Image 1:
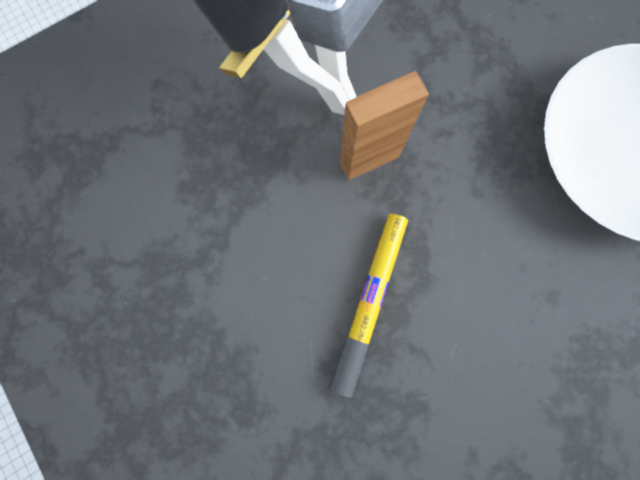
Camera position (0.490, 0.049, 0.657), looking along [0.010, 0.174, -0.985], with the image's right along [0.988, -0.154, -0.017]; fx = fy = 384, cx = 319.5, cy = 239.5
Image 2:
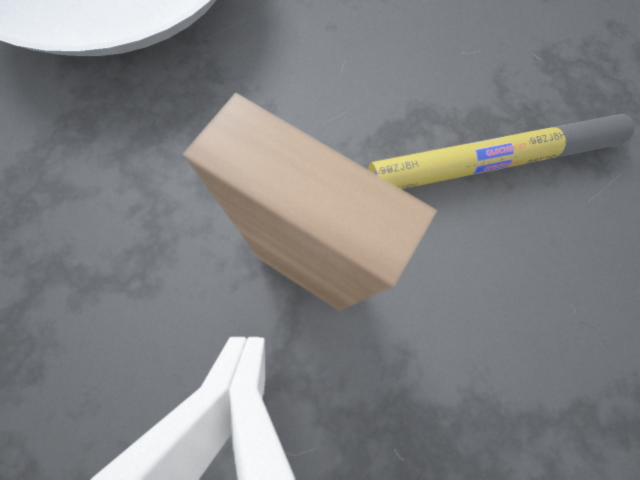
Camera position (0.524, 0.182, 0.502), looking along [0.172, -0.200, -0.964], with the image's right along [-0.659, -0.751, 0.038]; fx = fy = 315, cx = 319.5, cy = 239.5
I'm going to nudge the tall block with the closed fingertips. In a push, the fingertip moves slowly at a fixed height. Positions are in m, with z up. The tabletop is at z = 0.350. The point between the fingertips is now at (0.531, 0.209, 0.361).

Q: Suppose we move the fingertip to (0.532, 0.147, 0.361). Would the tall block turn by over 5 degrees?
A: Yes
